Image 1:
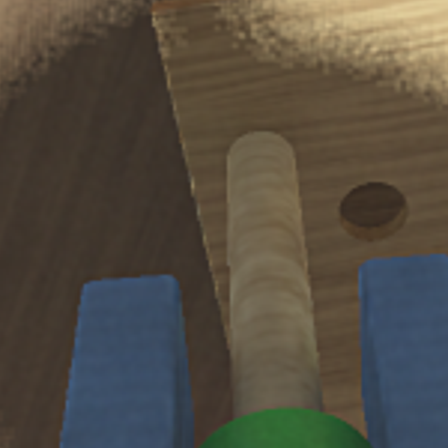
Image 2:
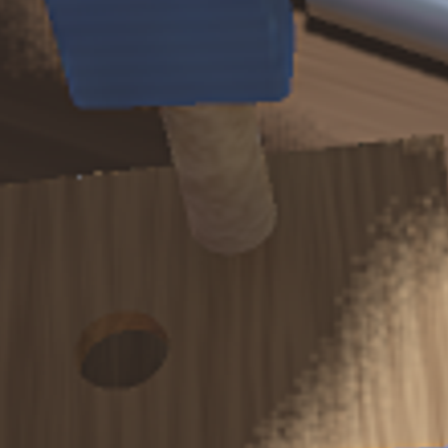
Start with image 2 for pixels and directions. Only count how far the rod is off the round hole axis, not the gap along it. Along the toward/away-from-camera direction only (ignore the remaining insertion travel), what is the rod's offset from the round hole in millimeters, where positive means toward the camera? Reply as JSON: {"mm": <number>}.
{"mm": -10.7}
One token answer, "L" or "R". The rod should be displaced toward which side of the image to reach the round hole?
L
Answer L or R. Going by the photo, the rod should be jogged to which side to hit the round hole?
L
